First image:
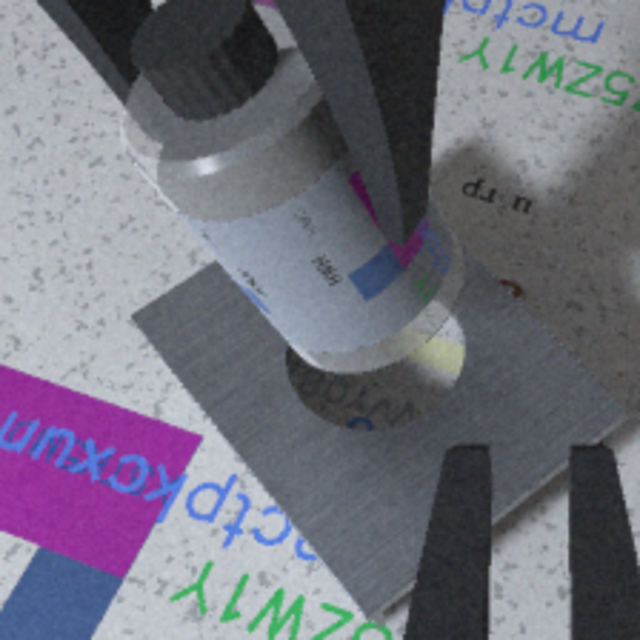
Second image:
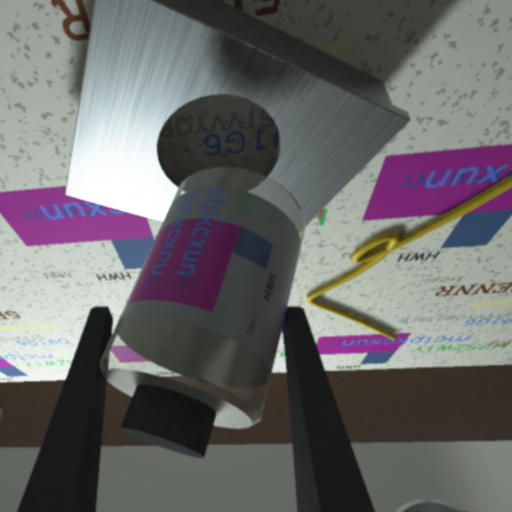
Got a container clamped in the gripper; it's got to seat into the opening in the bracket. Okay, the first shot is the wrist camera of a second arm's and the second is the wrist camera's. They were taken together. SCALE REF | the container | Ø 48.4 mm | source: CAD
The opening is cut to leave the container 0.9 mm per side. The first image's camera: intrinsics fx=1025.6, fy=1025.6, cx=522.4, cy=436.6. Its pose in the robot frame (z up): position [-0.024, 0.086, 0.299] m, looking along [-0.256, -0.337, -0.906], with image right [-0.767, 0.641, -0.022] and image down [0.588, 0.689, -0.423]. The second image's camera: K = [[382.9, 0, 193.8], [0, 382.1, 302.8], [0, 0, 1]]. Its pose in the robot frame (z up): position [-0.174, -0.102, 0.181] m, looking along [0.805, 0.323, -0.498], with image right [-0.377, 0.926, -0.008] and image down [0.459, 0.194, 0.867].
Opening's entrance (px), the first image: (375, 350)
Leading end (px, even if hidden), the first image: (377, 296)
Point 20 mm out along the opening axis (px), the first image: (363, 312)
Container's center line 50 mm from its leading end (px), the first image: (277, 152)
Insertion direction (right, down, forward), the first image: [0.02, 0.42, 0.91]
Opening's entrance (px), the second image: (218, 153)
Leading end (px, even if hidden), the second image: (238, 215)
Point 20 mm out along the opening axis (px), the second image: (219, 188)
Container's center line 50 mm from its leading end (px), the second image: (197, 336)
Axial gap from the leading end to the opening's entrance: 33.2 mm
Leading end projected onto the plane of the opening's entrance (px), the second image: (234, 155)
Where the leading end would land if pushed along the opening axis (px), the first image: (395, 361)
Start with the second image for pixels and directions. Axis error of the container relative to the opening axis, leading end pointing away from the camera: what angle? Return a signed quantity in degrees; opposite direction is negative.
-1
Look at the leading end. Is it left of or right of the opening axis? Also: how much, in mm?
Right, 6.7 mm
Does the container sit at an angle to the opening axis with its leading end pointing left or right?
Right
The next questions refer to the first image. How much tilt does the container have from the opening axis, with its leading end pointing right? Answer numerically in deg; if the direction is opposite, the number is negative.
+14
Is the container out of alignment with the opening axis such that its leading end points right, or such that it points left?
Right
